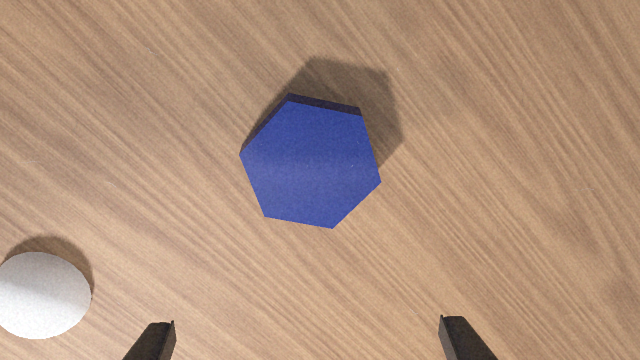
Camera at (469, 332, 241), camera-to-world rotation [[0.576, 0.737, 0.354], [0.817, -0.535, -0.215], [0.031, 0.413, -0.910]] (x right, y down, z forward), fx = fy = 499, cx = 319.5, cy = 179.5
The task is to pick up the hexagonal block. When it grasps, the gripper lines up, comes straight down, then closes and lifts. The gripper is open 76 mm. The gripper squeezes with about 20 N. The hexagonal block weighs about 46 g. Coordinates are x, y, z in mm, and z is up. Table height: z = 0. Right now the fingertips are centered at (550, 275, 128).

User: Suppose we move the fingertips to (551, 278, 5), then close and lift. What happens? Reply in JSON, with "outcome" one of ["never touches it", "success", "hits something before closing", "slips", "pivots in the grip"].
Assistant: {"outcome": "success"}

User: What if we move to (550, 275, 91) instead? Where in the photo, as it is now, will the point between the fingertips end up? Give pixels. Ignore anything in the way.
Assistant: (307, 257)
